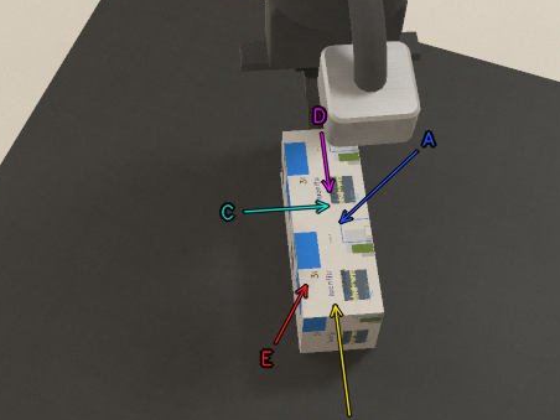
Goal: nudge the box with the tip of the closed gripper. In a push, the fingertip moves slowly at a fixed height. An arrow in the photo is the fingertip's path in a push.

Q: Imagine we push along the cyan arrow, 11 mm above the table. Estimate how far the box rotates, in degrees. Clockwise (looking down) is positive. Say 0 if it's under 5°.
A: 29
